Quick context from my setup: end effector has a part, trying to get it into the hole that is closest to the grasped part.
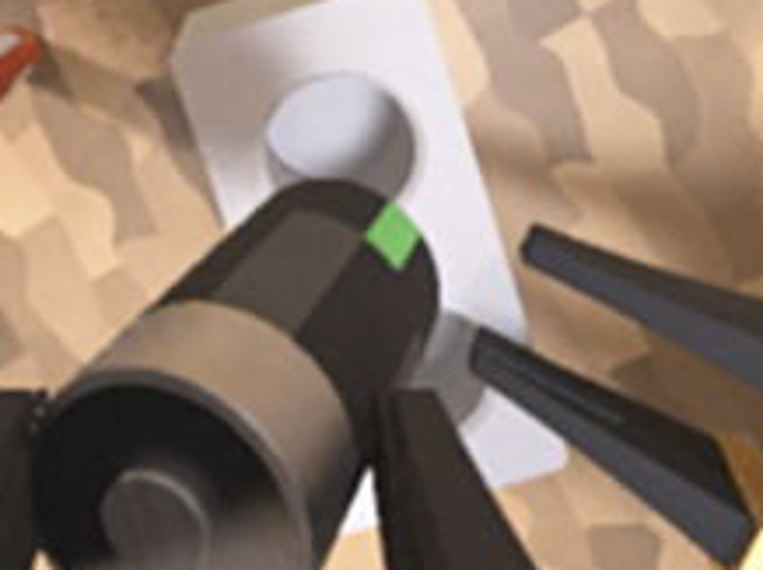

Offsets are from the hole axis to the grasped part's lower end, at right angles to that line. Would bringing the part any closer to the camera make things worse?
Yes

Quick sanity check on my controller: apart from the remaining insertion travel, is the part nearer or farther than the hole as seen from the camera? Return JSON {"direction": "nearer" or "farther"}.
{"direction": "nearer"}

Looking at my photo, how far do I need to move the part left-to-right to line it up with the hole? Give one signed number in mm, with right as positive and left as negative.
+6 mm

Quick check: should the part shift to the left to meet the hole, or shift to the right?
It should shift to the right.

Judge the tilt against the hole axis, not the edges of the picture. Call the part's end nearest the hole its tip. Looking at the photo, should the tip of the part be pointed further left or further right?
It should be pointed further left.

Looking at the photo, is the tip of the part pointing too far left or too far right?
It's pointing too far right.

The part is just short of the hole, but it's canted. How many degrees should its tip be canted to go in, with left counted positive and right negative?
+21°
